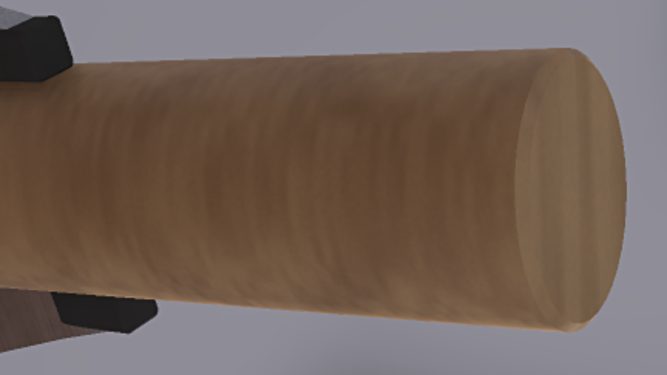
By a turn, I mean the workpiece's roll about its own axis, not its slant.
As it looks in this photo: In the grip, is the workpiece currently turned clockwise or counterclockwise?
clockwise
